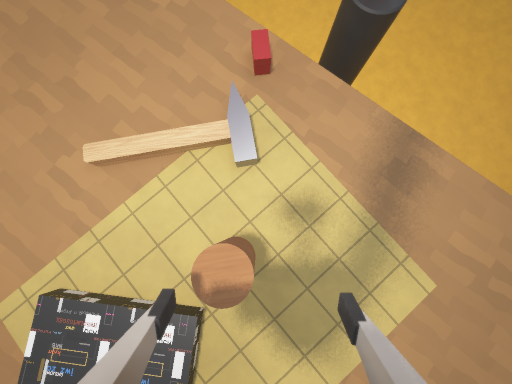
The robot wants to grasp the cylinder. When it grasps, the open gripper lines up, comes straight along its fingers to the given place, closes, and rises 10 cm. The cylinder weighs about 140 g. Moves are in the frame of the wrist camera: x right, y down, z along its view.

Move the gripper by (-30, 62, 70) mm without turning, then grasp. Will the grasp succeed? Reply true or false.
false

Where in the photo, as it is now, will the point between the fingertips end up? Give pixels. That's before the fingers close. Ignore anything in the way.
(225, 330)

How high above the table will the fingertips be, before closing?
76 mm

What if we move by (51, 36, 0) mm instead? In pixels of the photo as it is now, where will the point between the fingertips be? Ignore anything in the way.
(335, 354)

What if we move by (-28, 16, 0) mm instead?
(213, 323)

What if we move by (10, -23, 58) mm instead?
(267, 243)

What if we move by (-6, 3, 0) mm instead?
(247, 304)

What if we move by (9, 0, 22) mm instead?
(269, 285)

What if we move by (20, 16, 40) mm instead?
(280, 296)

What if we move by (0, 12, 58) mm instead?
(256, 282)

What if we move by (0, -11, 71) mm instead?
(256, 253)
